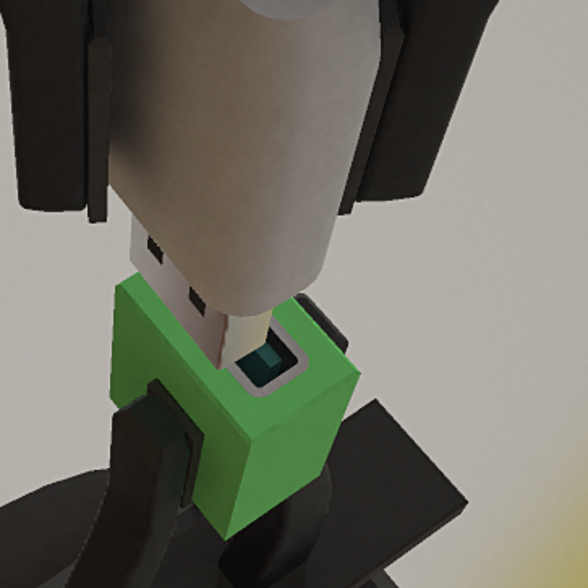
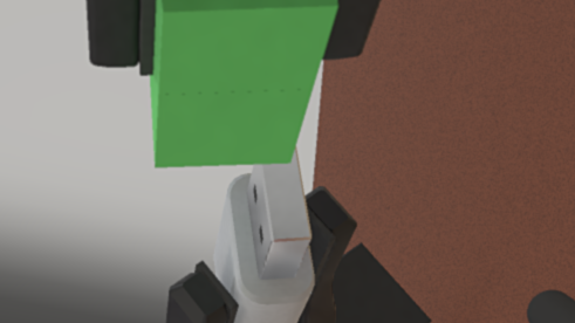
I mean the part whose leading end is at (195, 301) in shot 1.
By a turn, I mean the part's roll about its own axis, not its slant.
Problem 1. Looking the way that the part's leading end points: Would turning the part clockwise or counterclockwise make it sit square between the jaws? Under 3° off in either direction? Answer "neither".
clockwise
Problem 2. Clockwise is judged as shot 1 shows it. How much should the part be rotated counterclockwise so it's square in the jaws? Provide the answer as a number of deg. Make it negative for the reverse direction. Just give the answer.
-31
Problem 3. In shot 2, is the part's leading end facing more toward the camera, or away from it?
toward
